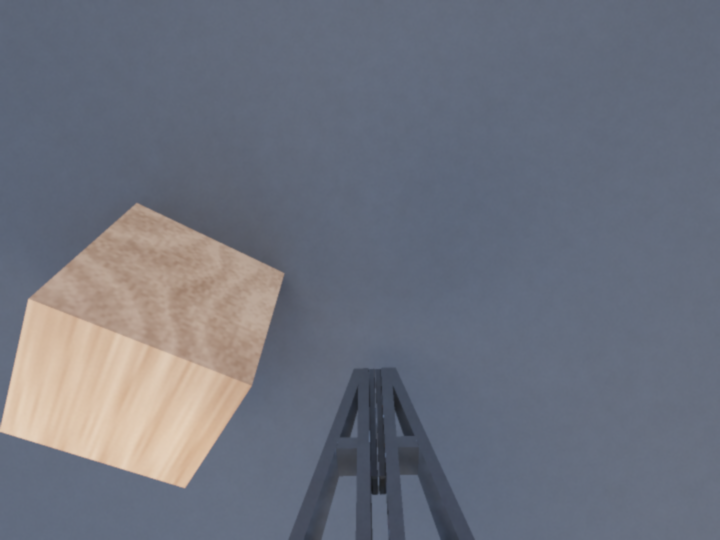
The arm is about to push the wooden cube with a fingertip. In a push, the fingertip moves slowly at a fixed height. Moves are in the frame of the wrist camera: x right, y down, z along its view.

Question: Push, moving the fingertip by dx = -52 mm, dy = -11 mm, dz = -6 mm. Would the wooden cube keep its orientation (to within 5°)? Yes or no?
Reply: Yes

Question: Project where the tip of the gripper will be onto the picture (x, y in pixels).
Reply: (201, 346)

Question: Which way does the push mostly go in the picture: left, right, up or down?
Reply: left

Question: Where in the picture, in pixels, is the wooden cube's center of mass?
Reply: (160, 342)

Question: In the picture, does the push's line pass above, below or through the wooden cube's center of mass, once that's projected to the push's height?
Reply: Through it
